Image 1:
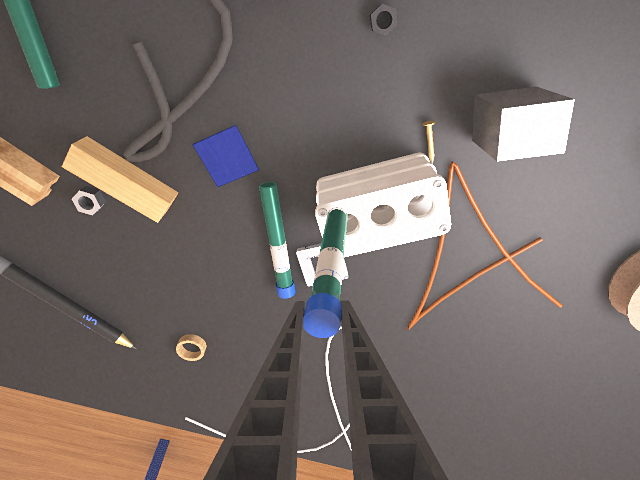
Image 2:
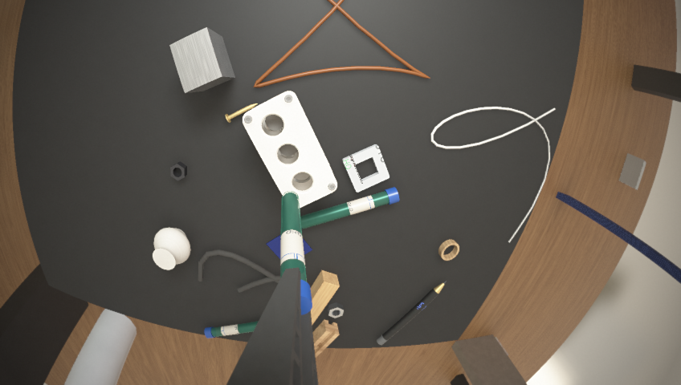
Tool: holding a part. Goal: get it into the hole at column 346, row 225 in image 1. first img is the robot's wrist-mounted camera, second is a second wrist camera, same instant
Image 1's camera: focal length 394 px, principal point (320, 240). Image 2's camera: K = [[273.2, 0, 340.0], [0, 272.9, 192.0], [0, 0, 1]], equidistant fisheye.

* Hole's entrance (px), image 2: (302, 182)
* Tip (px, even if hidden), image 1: (337, 215)
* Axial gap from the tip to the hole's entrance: 9 mm
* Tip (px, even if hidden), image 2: (290, 197)
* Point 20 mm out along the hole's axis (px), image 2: (303, 192)
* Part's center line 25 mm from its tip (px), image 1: (334, 233)
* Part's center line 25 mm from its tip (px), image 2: (290, 214)
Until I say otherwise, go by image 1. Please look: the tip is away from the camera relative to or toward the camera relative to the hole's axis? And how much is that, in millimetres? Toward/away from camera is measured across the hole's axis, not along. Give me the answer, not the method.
Toward, 12 mm
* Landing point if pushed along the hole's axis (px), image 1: (336, 210)
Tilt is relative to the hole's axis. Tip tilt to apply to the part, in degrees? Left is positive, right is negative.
+6°
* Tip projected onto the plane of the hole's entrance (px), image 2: (290, 193)
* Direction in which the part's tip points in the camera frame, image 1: [0.10, -0.49, 0.87]
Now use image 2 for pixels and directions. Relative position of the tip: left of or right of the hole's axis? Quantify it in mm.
Left, 10 mm
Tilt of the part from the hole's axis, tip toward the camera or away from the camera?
Toward
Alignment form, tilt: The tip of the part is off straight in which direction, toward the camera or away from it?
The tip is off straight by 6° toward the camera.
